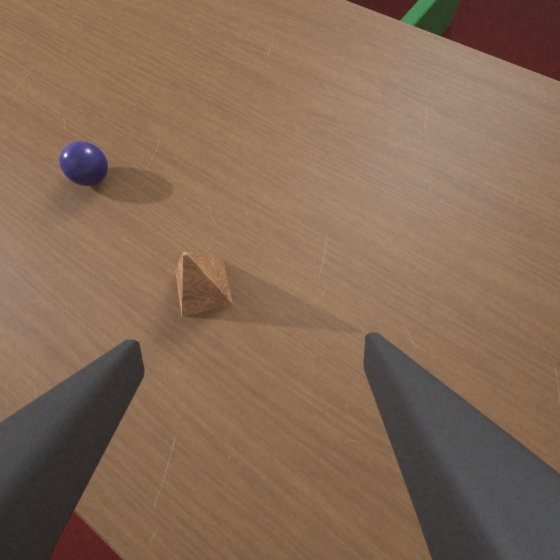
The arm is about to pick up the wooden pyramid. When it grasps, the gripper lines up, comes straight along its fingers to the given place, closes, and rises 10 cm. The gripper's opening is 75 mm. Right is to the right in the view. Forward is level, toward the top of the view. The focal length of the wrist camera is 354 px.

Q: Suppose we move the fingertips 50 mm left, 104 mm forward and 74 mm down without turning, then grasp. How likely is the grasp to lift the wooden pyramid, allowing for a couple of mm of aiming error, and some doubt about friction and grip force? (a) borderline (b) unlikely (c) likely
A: b

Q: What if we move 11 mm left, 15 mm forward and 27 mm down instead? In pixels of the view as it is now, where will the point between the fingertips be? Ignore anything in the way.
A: [232, 333]

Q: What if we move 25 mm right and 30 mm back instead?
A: [332, 454]

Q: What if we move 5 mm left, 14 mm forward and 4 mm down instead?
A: [241, 319]

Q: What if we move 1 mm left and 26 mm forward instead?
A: [253, 282]
